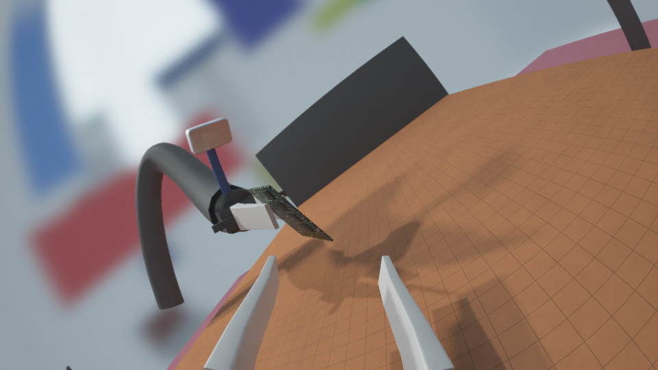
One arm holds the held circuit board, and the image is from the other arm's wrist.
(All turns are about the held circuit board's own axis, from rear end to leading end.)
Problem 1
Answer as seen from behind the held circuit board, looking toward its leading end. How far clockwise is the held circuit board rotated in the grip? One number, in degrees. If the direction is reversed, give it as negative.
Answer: 26.8

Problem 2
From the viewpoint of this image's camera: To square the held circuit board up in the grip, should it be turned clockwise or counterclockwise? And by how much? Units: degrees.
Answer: 26.8° clockwise

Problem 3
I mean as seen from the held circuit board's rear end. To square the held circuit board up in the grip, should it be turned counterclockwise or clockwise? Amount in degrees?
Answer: 26.8° counterclockwise
